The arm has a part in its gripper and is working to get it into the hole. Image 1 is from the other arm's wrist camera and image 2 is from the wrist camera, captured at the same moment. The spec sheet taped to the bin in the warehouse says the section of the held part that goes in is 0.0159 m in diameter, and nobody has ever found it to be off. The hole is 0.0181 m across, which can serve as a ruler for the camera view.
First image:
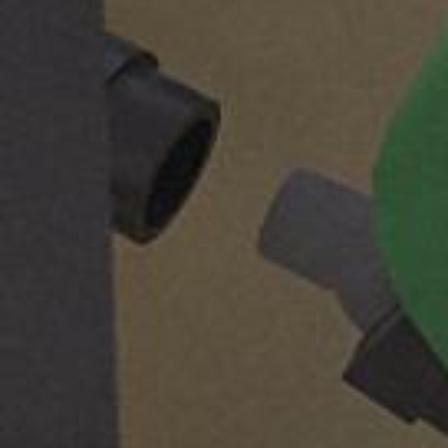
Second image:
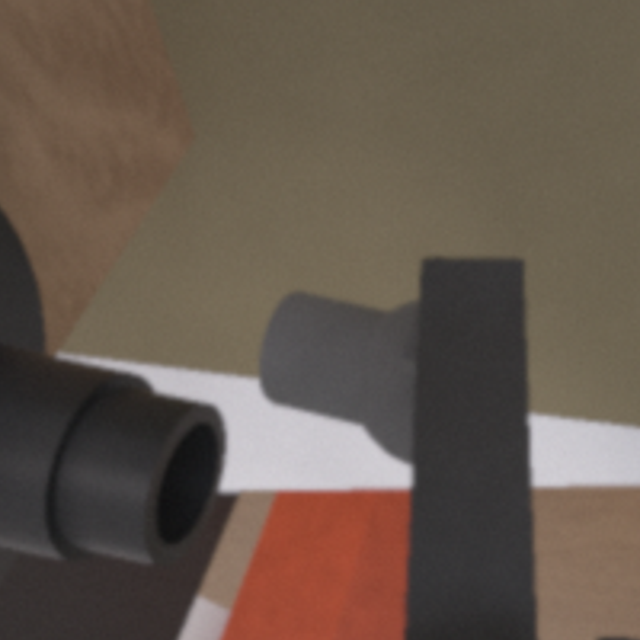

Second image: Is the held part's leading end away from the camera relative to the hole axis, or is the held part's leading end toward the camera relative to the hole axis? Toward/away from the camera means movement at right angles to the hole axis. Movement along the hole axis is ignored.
Toward

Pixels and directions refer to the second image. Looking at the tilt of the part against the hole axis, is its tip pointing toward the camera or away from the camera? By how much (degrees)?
2 degrees away
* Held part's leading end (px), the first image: (279, 210)
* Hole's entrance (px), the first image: (178, 173)
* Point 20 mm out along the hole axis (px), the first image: (303, 241)
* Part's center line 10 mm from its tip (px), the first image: (338, 238)
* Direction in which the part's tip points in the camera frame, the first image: [-0.82, -0.39, 0.43]
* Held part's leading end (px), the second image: (283, 347)
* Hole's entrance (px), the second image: (189, 483)
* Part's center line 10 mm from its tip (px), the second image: (353, 363)
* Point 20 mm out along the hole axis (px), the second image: (324, 512)
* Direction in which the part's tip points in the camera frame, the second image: [-0.97, -0.23, 0.09]
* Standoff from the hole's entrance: 11.0 mm
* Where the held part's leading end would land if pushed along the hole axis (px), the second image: (207, 330)
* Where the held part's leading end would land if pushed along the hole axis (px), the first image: (219, 177)
